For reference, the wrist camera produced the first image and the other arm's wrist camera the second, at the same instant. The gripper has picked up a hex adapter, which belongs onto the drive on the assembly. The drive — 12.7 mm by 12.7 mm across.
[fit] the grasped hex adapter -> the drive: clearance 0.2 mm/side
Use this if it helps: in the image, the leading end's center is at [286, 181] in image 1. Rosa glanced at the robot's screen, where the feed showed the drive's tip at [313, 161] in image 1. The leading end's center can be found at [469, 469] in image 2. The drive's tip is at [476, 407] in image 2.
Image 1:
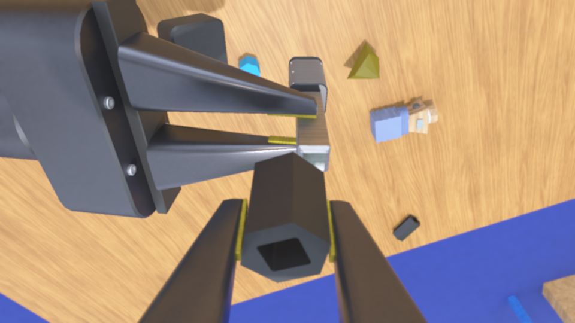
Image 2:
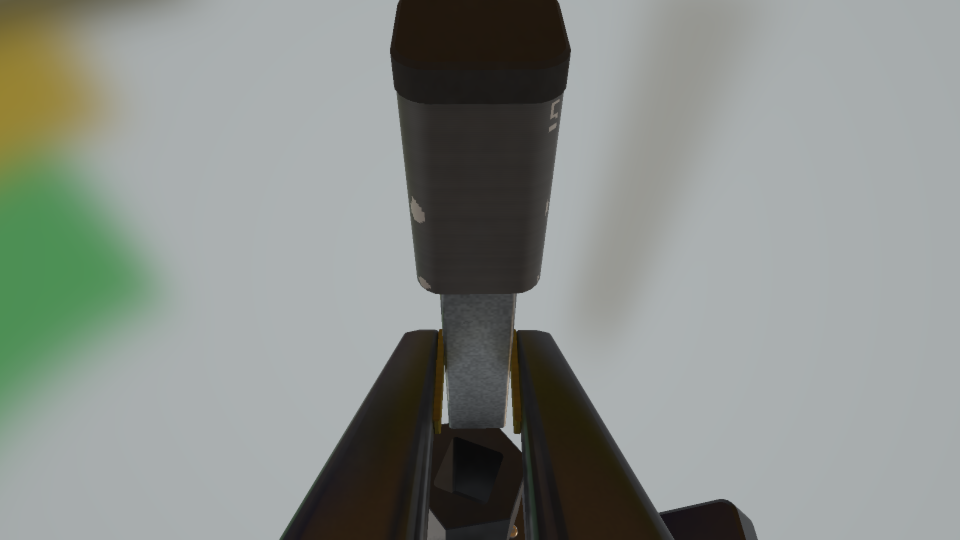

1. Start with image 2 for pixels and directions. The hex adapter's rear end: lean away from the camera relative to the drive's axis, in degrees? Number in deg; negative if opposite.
-1
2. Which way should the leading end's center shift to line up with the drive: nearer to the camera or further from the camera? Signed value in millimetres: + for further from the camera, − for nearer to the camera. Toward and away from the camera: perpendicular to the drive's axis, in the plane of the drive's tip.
11
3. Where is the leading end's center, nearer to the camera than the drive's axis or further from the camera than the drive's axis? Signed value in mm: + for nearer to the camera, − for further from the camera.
11
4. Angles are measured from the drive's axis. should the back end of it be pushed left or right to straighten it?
right
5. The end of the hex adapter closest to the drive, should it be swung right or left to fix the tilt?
It should be swung left.
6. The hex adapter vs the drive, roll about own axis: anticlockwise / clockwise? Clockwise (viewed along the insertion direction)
Anticlockwise
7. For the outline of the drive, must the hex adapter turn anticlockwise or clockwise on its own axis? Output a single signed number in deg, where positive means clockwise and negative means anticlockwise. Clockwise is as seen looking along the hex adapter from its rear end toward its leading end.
21
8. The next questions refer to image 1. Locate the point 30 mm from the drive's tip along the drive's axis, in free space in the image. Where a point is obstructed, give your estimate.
[318, 217]
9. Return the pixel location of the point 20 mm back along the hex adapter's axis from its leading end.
[285, 222]
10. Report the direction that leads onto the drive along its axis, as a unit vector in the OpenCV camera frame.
[0.00, -0.59, 0.81]
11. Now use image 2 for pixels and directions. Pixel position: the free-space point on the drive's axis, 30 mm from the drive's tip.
[476, 461]
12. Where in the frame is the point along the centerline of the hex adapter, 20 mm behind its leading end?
[467, 502]
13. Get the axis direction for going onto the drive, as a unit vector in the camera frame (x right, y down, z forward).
[0.01, -0.67, -0.75]
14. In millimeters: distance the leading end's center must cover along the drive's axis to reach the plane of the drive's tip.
10 mm
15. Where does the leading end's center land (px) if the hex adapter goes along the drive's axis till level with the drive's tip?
[468, 450]
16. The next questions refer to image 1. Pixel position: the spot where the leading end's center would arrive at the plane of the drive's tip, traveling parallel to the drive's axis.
[286, 165]
